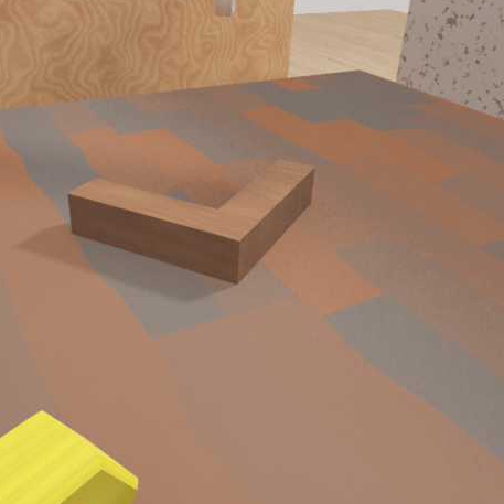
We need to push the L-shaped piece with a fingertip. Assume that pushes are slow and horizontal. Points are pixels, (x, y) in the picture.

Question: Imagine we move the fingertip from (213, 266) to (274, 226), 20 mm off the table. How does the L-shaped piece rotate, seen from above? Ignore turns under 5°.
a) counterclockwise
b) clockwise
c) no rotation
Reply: a
